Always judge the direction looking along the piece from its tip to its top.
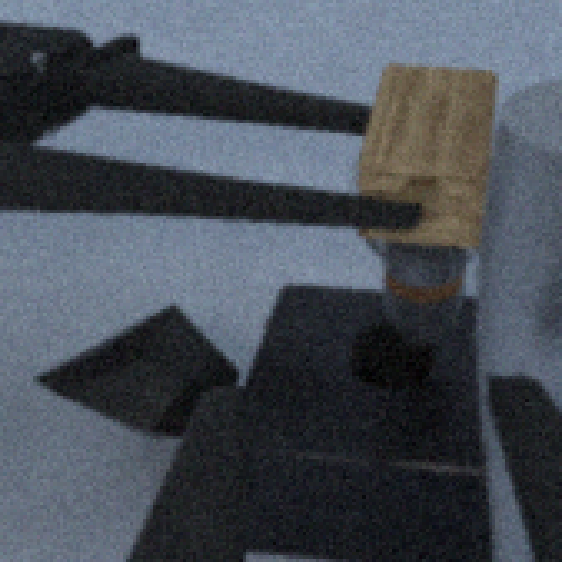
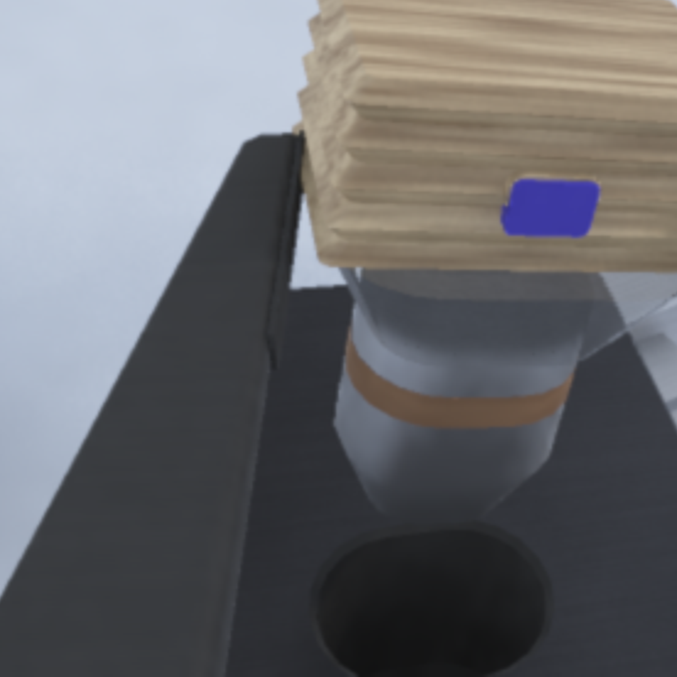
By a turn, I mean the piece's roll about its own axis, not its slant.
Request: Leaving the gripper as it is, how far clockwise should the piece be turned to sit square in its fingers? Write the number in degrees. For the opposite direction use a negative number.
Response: -11
